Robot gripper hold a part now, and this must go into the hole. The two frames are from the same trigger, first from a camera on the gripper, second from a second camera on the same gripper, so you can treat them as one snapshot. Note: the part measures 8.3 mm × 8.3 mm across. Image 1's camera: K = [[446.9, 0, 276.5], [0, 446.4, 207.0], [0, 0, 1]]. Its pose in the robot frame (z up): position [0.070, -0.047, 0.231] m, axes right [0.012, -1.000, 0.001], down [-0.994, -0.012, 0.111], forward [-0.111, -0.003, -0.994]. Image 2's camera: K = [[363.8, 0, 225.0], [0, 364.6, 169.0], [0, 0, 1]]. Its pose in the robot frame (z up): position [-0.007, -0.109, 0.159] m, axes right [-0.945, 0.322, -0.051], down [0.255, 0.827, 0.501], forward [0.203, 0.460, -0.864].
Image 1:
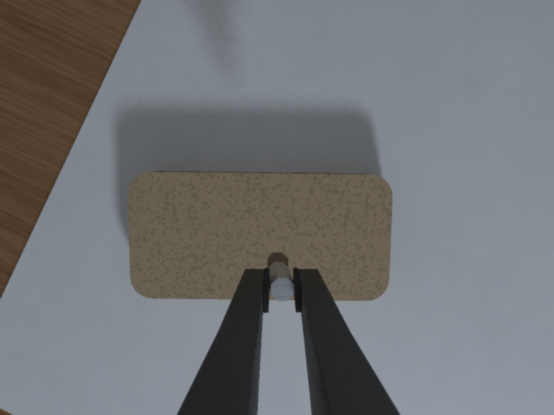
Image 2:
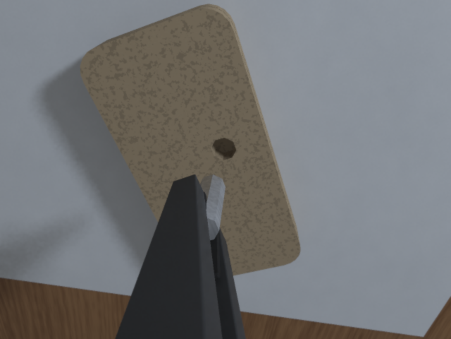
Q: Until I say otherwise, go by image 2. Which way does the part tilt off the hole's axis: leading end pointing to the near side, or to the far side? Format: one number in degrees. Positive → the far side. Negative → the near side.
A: 2.7
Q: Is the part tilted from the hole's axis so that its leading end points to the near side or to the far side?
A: far side
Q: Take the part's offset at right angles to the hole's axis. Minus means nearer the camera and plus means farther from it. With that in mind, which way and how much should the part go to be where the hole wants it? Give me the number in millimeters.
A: -1 mm
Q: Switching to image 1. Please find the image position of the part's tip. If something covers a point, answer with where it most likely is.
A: (278, 271)
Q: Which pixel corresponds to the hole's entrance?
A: (277, 262)
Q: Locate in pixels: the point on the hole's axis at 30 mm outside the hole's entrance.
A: (278, 280)
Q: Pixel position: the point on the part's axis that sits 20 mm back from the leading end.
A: (281, 285)
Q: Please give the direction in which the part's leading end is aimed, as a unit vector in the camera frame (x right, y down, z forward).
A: [-0.05, -0.11, 0.99]
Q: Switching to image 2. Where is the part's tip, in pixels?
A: (212, 185)
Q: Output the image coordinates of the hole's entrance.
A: (223, 149)
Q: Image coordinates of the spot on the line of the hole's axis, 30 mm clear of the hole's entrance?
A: (218, 190)
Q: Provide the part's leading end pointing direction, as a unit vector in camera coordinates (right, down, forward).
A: [0.07, -0.46, 0.89]
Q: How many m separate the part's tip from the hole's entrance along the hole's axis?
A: 0.027 m
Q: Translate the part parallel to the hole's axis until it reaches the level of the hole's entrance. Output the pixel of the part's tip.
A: (217, 150)
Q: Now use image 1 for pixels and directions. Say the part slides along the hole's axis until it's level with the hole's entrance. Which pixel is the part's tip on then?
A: (278, 257)
